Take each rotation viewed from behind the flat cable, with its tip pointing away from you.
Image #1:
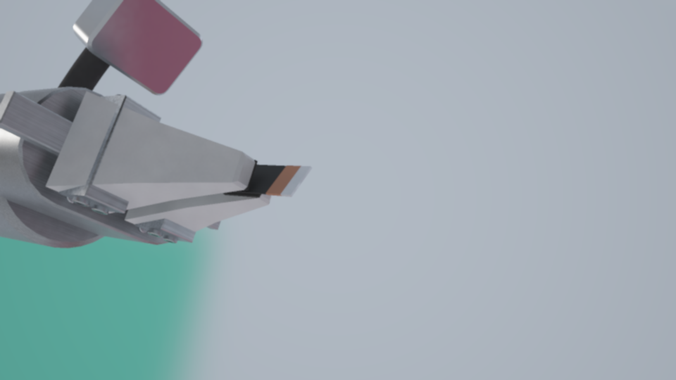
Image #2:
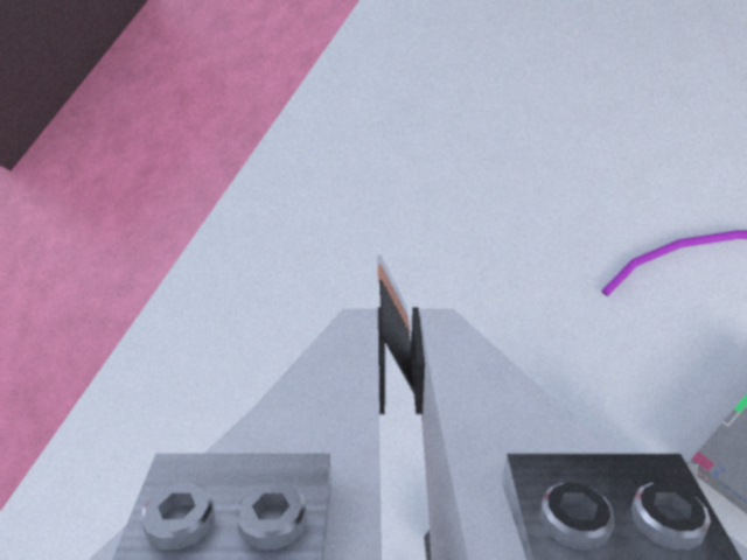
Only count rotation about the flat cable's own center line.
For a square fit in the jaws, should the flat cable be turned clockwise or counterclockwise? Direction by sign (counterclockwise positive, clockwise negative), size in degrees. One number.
-25
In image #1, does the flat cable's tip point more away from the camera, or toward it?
toward
